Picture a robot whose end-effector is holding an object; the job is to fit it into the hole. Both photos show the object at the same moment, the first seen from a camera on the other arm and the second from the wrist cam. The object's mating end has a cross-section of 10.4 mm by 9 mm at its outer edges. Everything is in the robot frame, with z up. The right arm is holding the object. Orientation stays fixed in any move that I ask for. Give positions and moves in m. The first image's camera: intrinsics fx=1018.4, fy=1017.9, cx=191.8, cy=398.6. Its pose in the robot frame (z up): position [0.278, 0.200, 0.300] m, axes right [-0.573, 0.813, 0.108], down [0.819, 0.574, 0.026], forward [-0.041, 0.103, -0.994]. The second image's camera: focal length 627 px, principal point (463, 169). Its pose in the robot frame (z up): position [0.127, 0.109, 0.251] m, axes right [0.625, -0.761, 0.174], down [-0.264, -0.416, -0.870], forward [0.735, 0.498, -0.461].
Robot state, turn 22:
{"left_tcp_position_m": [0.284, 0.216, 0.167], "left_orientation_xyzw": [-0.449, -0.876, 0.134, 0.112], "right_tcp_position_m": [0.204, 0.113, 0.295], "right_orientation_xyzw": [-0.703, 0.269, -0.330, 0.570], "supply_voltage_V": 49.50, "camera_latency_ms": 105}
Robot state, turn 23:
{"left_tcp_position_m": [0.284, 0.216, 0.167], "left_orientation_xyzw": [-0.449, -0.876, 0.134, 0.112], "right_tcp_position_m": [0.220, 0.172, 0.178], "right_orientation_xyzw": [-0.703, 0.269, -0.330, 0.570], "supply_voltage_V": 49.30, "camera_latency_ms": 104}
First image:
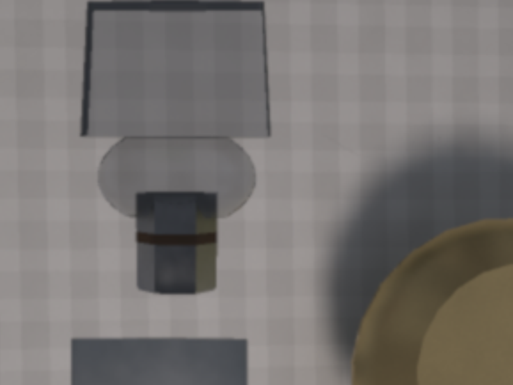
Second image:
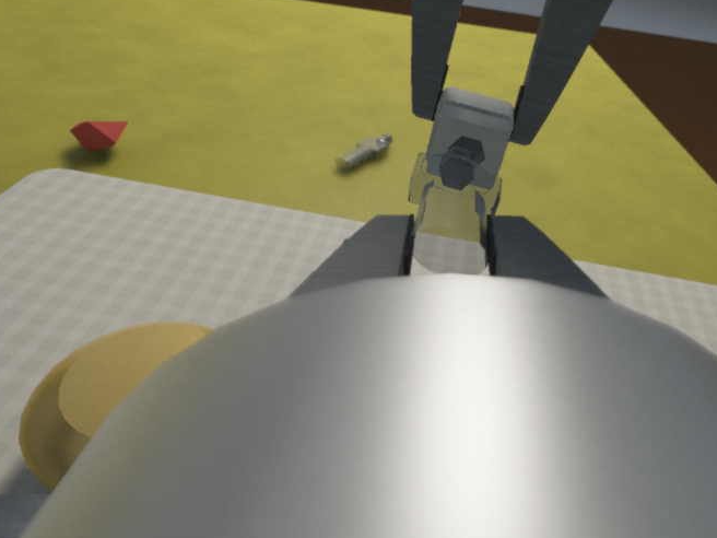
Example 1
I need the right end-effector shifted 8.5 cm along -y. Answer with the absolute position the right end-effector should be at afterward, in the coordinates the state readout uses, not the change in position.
[0.220, 0.087, 0.178]

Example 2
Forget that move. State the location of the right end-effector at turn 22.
[0.204, 0.113, 0.295]

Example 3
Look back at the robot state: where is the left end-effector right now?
[0.284, 0.216, 0.167]
